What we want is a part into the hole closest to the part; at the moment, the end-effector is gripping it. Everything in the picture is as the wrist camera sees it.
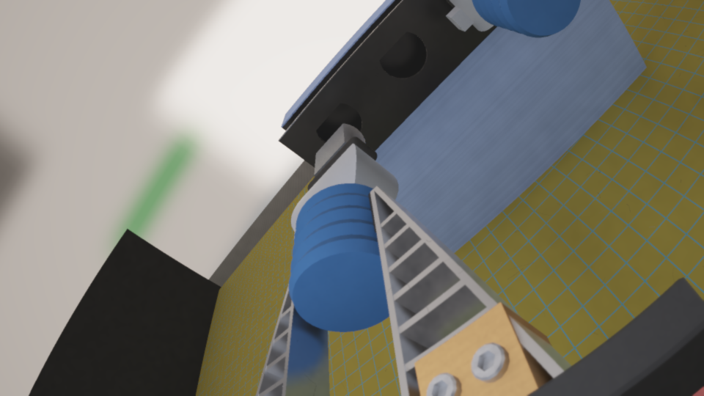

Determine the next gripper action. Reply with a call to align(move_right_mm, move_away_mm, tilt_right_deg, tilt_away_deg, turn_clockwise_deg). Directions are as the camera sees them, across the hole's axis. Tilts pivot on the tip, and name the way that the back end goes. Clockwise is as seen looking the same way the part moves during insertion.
align(-0.3, -0.1, 0, 0, 0)
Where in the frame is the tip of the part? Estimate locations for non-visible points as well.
(340, 146)
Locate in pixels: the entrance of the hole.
(338, 125)
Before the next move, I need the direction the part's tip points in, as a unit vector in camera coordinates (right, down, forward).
[-0.05, -0.51, 0.86]
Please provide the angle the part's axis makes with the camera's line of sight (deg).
23°
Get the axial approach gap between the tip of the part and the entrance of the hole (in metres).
0.028 m
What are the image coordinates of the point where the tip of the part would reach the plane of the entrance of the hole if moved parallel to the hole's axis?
(339, 125)
